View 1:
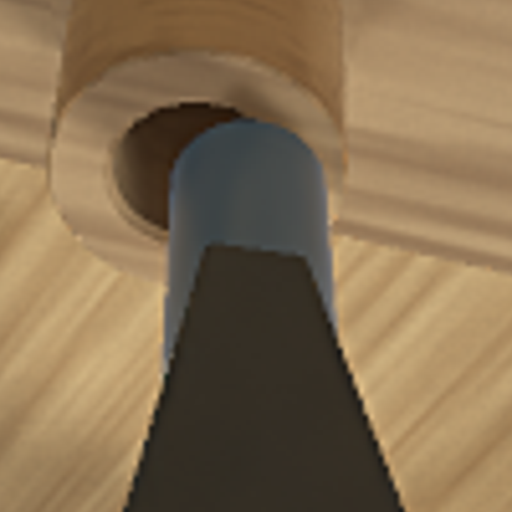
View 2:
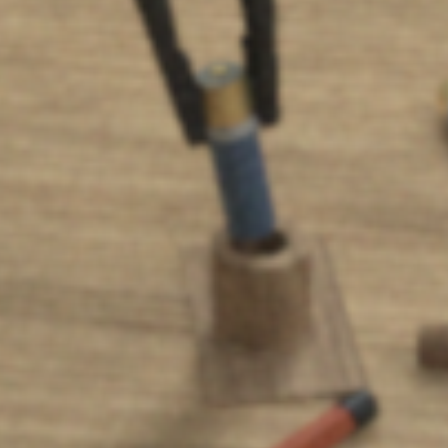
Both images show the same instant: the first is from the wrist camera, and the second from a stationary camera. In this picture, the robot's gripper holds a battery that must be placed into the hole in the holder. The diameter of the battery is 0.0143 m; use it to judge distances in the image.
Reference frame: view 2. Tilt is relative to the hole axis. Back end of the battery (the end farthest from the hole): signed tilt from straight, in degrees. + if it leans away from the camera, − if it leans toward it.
-2°
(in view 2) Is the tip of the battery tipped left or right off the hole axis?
right
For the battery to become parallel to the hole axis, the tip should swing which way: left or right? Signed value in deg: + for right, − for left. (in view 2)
-9
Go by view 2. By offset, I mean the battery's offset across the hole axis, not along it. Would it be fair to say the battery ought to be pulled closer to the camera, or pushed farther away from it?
pulled
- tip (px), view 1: [248, 187]
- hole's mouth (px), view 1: [196, 176]
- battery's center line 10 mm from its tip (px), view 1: [249, 242]
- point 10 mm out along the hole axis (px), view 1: [192, 243]
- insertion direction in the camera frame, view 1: [0.03, -0.61, 0.79]
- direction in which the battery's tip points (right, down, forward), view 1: [0.00, -0.48, 0.88]
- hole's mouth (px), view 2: [260, 241]
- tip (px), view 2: [251, 226]
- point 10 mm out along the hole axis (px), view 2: [259, 210]
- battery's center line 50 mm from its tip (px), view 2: [219, 73]
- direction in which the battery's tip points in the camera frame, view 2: [0.16, 0.82, 0.55]
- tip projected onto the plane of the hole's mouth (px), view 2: [251, 233]
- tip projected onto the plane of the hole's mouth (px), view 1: [248, 172]
